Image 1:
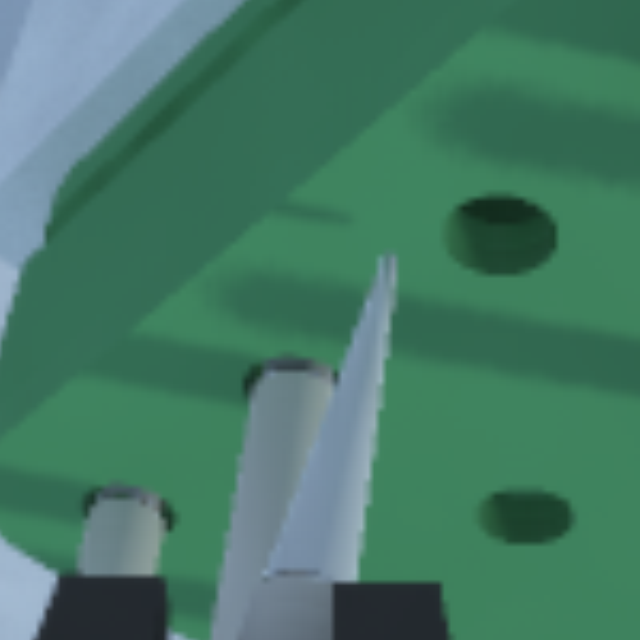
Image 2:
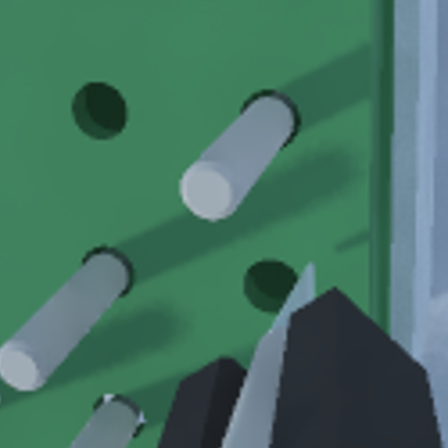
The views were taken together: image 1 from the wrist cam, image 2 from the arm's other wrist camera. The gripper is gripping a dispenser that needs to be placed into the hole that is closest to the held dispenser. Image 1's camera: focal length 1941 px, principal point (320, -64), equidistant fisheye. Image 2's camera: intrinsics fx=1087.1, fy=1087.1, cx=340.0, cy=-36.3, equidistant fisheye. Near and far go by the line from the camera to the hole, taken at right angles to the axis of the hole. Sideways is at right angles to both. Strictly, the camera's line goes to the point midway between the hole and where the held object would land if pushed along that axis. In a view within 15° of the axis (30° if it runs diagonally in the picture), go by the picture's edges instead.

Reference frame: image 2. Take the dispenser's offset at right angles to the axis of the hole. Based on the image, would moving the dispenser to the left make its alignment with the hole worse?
No
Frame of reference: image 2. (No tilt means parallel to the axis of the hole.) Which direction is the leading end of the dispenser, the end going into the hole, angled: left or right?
left
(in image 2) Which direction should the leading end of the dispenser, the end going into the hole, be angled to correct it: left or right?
right
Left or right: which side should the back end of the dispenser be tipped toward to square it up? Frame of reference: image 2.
Left
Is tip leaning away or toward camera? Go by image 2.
away
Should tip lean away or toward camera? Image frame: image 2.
toward
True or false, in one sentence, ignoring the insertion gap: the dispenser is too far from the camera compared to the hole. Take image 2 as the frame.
False, it is not too far from the camera.
